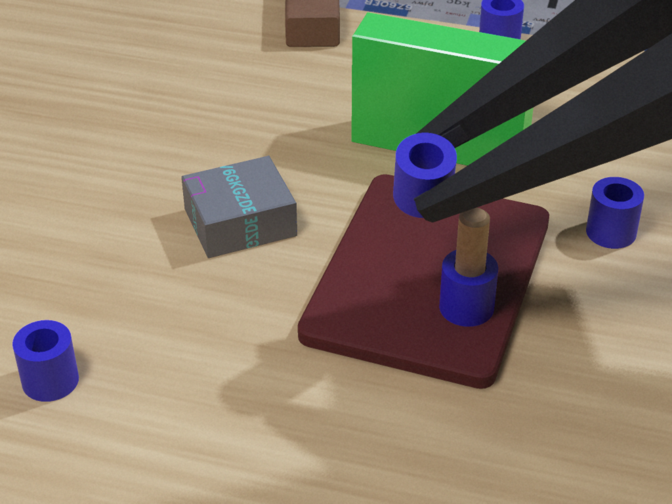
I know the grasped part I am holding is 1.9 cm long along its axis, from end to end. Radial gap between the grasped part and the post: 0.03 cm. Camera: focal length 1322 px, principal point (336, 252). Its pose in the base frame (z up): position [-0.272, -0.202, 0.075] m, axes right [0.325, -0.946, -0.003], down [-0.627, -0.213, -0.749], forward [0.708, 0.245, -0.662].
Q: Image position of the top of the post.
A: (474, 214)

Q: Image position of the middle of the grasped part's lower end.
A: (422, 195)

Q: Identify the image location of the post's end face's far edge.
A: (475, 207)

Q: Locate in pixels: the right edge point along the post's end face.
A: (486, 215)

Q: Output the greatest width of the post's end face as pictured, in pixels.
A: 23 px

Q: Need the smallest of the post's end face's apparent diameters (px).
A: 15 px

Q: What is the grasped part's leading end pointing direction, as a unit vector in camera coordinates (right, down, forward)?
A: [-0.01, 0.59, 0.81]

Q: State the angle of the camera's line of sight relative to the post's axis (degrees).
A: 50°

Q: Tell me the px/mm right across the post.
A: 3.2

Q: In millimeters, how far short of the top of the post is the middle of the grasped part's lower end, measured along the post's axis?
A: 8.7 mm

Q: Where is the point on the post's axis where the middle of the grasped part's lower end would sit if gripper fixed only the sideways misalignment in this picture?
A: (476, 193)

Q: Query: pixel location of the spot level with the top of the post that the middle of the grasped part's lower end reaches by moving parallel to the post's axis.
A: (421, 217)

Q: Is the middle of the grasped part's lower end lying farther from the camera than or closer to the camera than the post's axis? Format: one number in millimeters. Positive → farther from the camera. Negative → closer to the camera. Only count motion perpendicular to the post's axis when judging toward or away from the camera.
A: -2.9

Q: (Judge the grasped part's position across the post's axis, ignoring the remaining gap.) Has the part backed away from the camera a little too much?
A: No

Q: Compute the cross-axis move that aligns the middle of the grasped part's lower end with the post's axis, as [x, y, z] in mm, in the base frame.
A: [6.5, -15.5, 0.0]

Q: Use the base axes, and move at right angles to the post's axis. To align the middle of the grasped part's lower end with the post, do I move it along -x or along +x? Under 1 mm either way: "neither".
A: +x

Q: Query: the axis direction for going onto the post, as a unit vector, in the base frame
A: [0.00, 0.00, -1.00]

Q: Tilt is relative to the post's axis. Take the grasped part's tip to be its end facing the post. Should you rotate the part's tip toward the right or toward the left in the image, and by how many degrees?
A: Toward the right, 2°

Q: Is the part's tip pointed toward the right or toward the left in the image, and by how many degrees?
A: Toward the left, 2°

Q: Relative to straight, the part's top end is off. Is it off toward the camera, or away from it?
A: toward

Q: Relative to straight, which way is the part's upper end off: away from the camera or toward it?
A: Its upper end is off toward the camera.
